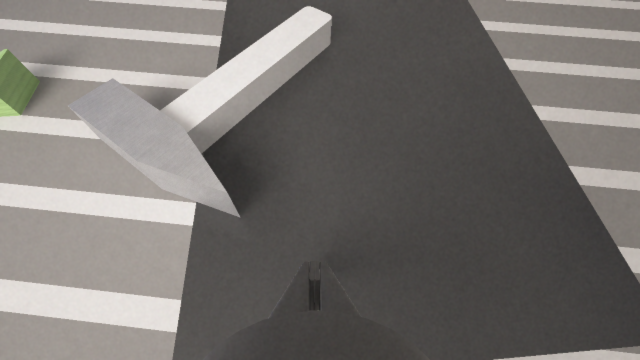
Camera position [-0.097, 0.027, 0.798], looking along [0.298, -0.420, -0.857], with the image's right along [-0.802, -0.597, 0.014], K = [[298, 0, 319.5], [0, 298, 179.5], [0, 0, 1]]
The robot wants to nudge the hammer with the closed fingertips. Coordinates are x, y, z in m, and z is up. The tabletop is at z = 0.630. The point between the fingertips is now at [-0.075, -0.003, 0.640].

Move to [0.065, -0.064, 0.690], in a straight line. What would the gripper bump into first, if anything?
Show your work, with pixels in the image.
Path of the gripper's tip: [314, 274] to [191, 29]
Height above the table: 0.010 m to 0.060 m
Nothing is in the way.
Answer: Nothing
